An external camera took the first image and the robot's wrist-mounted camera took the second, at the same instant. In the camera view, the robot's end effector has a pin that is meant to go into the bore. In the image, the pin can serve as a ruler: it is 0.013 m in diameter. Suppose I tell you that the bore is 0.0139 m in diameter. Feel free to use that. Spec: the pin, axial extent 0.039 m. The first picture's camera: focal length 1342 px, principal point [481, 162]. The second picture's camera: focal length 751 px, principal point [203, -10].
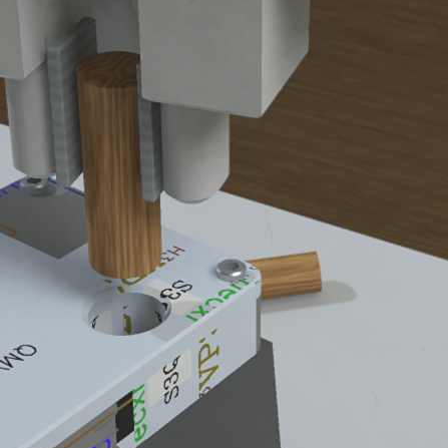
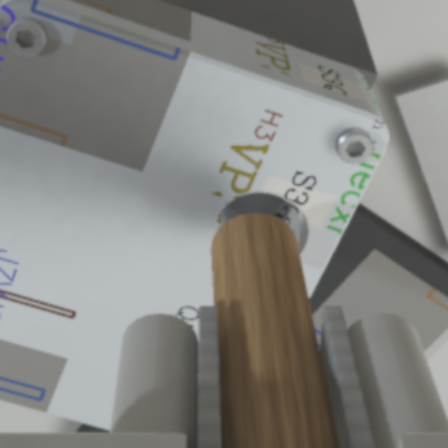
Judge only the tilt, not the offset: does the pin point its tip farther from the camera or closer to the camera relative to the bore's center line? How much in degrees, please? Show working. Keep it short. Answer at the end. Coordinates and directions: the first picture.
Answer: If it were straight, the pin would be seen about 57° from end-on
It's seen about 54° from end-on
Its tail end leans 57 - 54 = 3° closer to the camera, so its tip points farther from the camera
Final answer: farther, 3°
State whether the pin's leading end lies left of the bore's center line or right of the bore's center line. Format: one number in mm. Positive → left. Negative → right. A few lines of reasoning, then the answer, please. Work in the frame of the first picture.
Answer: Tip at [125, 257], bore at [126, 309]
Gap along the axis ≈ 8.7 mm
Pushed straight in, it lands at [127, 296]
Its miss has a component of 1.7 px right
Scale that way ≈ 5.6 px/mm
Offset = 1.7 / 5.6 = 0.3 mm
Final answer: -0.3
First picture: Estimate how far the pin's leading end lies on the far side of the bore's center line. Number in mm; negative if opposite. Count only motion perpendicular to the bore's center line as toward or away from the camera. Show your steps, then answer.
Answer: The first picture: tip at [125, 257], bore at [126, 309]
The second picture: tip at [254, 248], bore at [259, 233]
Let g be the gap along the axis, d the offset away from the first picture's camera, and s the offset to the right in the first picture
s ≈ 0.3 mm
In the first picture it looks 9.5 mm out along the axis: 0.81 g + 0.58 d = 9.5
In the second picture it looks 2.1 mm out along the axis: 0.61 g - 0.76 d - 0.24 s = 2.1
Solving: g = 8.7 mm, d = 4.2 mm
Final answer: 4.2
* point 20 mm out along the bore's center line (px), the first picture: [121, 216]
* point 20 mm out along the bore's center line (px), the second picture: [269, 325]
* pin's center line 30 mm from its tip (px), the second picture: [277, 433]
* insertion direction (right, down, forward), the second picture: [0.00, -0.33, 0.94]
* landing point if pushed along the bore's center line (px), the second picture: [250, 212]
